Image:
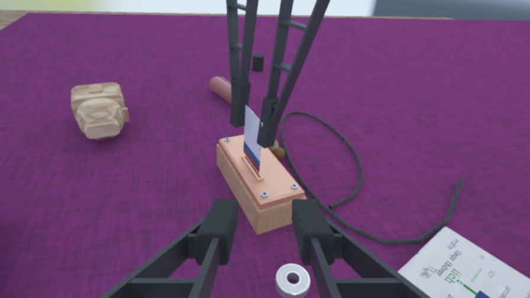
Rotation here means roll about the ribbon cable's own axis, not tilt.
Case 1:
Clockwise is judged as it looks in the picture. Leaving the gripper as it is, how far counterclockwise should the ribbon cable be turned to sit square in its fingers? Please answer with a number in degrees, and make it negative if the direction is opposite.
+14
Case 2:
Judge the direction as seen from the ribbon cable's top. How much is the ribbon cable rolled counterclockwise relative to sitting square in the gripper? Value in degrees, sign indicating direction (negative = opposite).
-14
